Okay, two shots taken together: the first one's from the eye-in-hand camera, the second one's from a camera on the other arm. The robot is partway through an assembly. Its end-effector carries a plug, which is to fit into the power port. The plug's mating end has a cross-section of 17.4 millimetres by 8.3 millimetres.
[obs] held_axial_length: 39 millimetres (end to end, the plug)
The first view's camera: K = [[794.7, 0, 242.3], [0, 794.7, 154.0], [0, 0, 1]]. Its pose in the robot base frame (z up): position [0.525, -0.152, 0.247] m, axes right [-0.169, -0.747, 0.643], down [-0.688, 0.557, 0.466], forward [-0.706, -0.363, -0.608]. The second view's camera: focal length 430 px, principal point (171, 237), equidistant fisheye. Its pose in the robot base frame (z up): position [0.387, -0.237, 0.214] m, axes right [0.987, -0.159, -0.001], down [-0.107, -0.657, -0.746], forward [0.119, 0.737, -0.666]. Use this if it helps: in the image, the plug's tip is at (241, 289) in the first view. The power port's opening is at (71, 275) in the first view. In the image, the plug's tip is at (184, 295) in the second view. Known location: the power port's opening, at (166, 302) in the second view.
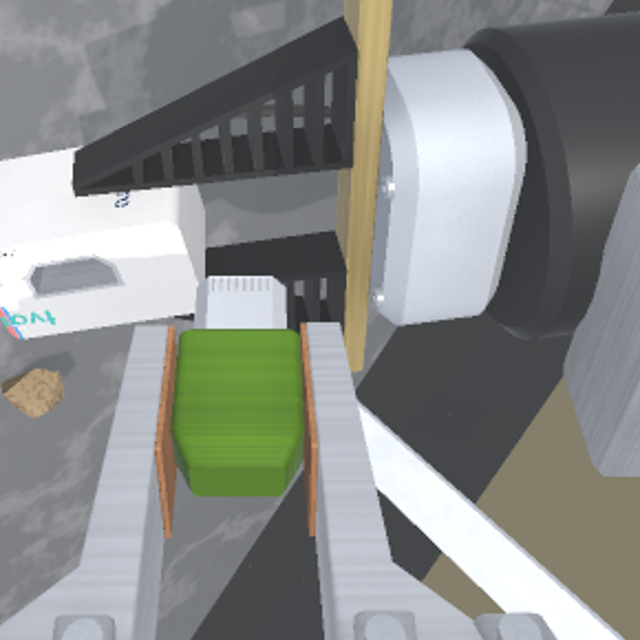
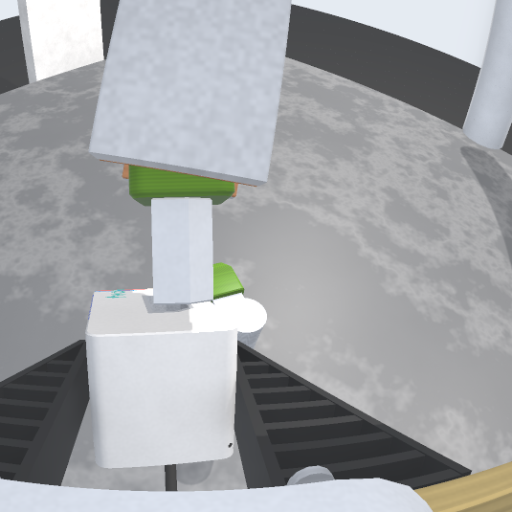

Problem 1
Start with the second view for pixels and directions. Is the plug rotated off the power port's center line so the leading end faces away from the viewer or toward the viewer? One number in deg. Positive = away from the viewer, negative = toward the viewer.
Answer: -3
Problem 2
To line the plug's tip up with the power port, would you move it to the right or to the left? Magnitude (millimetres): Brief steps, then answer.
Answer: Leading end at (184, 295), power port at (166, 302)
Gap along the axis ≈ 8.9 mm
Pushed straight in, it lands at (184, 349)
Its miss has a component of 16.5 px to the right
Scale that way ≈ 5.03 px/mm
Offset = 16.5 / 5.03 = 3.3 mm
Answer: 3.3 mm left
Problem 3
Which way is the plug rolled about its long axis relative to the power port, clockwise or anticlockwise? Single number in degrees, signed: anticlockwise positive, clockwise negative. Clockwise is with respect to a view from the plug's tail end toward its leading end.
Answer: -10
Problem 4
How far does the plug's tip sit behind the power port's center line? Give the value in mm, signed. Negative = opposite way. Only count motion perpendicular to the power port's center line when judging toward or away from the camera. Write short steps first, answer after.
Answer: The second view: leading end at (184, 295), power port at (166, 302)
The first view: leading end at (241, 289), power port at (71, 275)
Let g be the gap along the axis, d the offset away from the second view's camera, and s the offset to the right in the second view
s ≈ 3.3 mm
In the second view it looks 1.1 mm out along the axis: 0.98 g + 0.21 d = 1.1
In the first view it looks 32.8 mm across the axis (right is positive): -0.96 d - 0.29 s = 32.8
Solving: g = 8.7 mm, d = -35.2 mm
Answer: -35.2
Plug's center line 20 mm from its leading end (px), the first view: (239, 377)
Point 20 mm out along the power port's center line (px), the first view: (57, 356)
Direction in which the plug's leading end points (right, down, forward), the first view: [0.01, -0.66, 0.75]
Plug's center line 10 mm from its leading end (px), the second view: (182, 230)
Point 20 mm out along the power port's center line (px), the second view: (165, 218)
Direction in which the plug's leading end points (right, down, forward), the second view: [0.02, 1.00, 0.01]
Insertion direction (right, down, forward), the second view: [0.01, 1.00, 0.06]
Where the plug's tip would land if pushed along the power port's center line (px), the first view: (239, 255)
